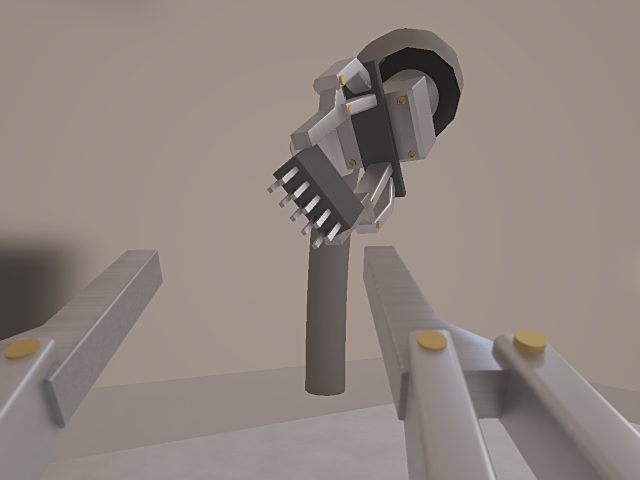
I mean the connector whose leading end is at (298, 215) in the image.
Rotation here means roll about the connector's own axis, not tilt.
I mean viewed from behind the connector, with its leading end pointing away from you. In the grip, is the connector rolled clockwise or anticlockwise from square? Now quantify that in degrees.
clockwise, 22°
